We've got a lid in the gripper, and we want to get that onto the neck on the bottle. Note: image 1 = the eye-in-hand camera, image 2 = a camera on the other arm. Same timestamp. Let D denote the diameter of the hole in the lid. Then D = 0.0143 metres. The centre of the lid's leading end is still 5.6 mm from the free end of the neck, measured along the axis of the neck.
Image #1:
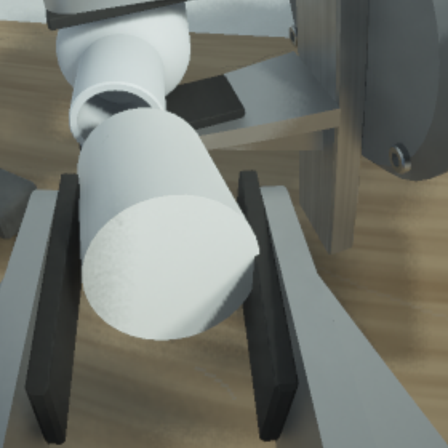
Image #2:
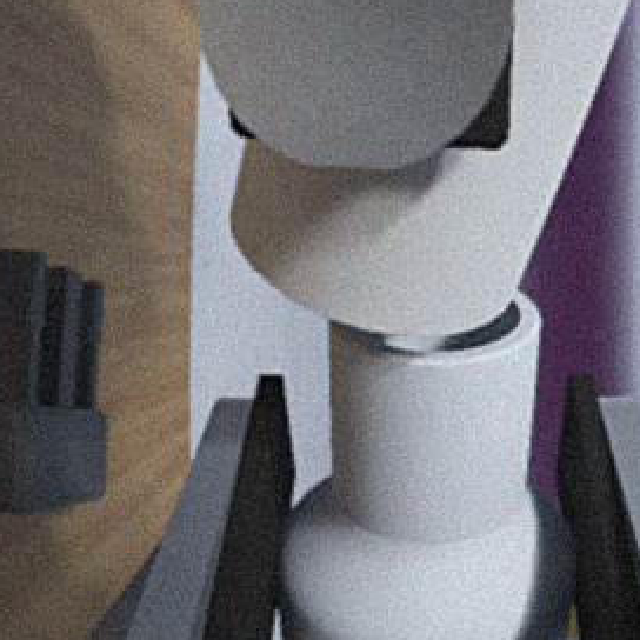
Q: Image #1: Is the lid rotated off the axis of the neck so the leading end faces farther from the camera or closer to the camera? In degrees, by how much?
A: 16.6° farther
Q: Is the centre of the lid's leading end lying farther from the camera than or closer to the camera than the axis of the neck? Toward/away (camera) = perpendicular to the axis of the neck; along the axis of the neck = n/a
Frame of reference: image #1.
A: farther
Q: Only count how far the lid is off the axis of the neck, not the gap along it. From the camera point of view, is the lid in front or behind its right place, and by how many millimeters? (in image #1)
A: Behind, 3 mm
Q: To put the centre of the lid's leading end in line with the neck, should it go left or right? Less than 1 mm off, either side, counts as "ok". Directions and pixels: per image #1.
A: left
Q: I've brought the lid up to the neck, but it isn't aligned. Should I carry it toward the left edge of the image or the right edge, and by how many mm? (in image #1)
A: The left edge, 4 mm
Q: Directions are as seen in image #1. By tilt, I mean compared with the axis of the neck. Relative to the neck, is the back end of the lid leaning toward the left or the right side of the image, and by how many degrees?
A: Toward the right side, 6.4 degrees
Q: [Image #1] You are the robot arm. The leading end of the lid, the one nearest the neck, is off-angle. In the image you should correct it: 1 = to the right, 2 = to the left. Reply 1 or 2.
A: 1
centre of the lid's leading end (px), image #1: [142, 167]
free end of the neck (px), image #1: [116, 123]
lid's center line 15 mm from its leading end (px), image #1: [157, 222]
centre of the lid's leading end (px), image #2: [373, 244]
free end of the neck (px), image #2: [434, 310]
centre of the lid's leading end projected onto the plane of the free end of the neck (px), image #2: [373, 330]
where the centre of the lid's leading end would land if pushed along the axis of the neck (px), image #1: [142, 141]
